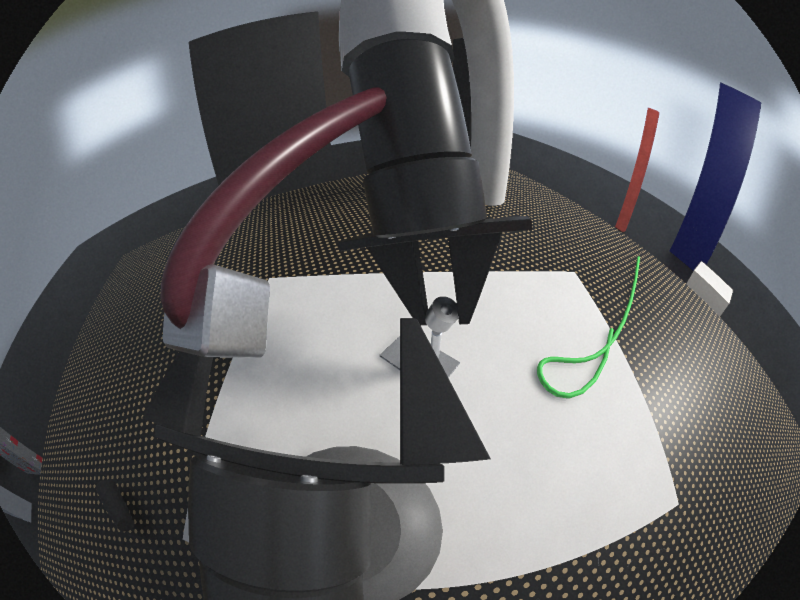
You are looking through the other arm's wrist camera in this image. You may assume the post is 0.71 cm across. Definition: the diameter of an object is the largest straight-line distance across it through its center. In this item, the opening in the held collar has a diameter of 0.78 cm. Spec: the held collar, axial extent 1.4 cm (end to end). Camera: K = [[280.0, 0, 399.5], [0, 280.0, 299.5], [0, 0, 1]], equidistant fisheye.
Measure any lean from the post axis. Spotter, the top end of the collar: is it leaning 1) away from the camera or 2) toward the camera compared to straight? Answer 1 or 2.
2
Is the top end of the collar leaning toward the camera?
Yes
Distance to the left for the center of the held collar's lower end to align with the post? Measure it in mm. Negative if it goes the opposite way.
0
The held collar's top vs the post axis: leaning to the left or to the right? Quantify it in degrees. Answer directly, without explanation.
right, 18°
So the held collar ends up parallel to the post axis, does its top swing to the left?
yes
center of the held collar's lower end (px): (438, 319)
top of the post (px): (436, 331)
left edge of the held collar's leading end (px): (424, 316)
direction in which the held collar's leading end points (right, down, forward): [-0.25, 0.53, 0.81]
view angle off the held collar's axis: 36°
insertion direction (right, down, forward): [0.03, 0.73, 0.69]
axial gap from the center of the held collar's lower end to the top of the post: 12 mm
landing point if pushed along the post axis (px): (436, 331)
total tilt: 21°
